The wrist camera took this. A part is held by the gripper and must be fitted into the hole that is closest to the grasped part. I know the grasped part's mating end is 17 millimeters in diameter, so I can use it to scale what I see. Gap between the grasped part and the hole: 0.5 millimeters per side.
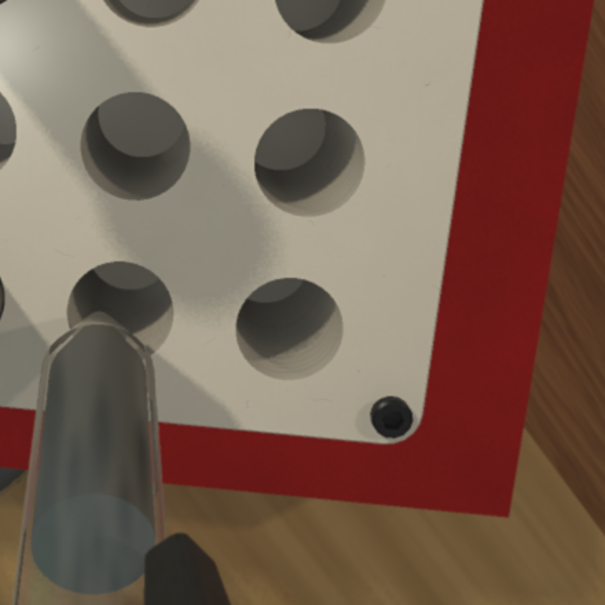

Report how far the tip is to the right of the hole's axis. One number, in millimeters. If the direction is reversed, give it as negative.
-3.1
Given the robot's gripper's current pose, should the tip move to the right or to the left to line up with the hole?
right
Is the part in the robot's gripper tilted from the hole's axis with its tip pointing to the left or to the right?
left
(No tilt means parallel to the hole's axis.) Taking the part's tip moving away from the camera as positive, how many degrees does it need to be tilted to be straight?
10°
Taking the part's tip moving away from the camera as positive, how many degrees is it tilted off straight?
-10°
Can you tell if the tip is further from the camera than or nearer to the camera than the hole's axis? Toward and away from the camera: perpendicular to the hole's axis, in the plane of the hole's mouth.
further
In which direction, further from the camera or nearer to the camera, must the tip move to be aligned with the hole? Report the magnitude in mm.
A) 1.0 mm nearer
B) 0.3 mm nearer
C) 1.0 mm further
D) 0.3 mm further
A
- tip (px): [99, 323]
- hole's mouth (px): [120, 313]
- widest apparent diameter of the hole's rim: 107 px
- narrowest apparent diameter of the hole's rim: 102 px
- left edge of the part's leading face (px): [86, 321]
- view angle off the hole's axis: 19°
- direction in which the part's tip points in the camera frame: [-0.02, -0.34, 0.94]
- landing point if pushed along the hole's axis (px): [100, 315]
